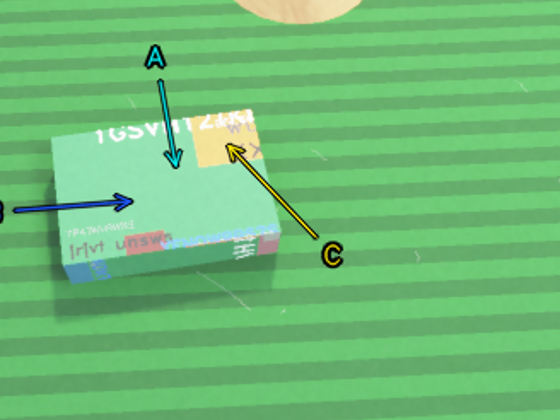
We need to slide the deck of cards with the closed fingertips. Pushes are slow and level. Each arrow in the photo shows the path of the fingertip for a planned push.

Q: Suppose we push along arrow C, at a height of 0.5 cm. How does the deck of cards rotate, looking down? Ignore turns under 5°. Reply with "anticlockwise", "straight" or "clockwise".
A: anticlockwise
